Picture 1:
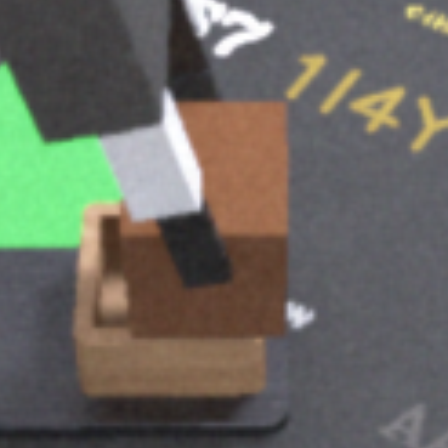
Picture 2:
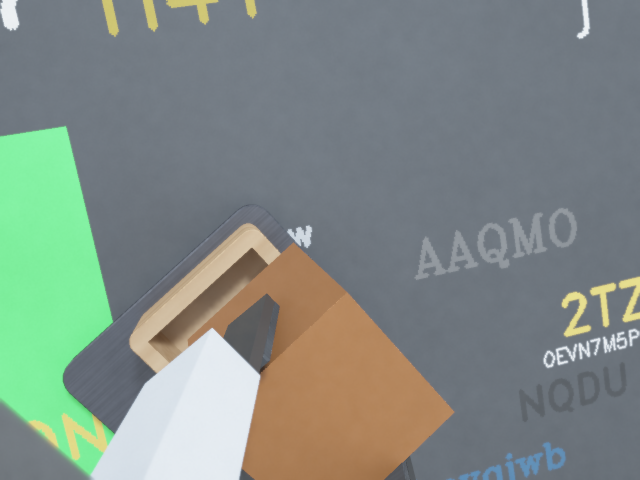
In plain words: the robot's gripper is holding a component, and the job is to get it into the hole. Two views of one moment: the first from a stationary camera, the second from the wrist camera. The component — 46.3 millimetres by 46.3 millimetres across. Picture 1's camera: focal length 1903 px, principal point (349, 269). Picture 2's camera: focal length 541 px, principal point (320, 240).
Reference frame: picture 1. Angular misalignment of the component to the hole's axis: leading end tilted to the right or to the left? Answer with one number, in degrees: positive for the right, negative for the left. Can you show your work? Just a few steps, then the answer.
Leading end at (208, 273)
50 mm back along its center line: (205, 177)
If it were straight, that would be at (205, 159)
The difference has a component of 0.8 px to the left
At about 3.51 px/mm, that's 0.8 / 3.51 = 0.2 mm
Its tail end leans asin(0.2 / 50) = 0° that way
So: 0
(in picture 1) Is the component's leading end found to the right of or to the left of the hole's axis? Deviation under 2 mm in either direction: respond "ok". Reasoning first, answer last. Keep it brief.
Leading end at (208, 273), hole at (172, 269)
Gap along the axis ≈ 5.5 mm
Pushed straight in, it lands at (209, 284)
Its miss has a component of 36.5 px to the right
Scale that way ≈ 3.24 px/mm
Offset = 36.5 / 3.24 = 11.3 mm
So: Right
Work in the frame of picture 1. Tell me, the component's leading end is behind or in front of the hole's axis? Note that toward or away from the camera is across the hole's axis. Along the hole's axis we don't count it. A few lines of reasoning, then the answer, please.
Picture 1: leading end at (208, 273), hole at (172, 269)
Picture 2: leading end at (286, 336), hole at (247, 342)
Let g be the gap along the axis, d the offset away from picture 1's camera, and s the offset to the right in picture 1
s ≈ 11.3 mm
In picture 1 it looks -1.7 mm out along the axis: 0.66 g + 0.75 d - 0.01 s = -1.7
In picture 2 it looks 0.8 mm out along the axis: 0.29 g - 0.78 d - 0.56 s = 0.8
Solving: g = 5.6 mm, d = -7.1 mm
So: In front
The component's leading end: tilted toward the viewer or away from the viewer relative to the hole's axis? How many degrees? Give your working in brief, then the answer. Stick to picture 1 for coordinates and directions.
If it were straight, the component would be seen about 41° from end-on
It's seen about 33° from end-on
Its tail end leans 41 - 33 = 8° toward the viewer, so its leading end points away from the viewer
So: Away, 8°
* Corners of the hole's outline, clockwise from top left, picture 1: (99, 214), (247, 213), (247, 327), (92, 328)
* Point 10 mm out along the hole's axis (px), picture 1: (170, 248)
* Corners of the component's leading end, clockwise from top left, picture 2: (187, 339), (293, 242), (376, 333), (280, 424)
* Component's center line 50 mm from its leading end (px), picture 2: (329, 410)
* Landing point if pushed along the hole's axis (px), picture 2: (284, 332)
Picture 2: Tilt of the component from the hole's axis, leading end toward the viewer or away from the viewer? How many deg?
Toward, 7°
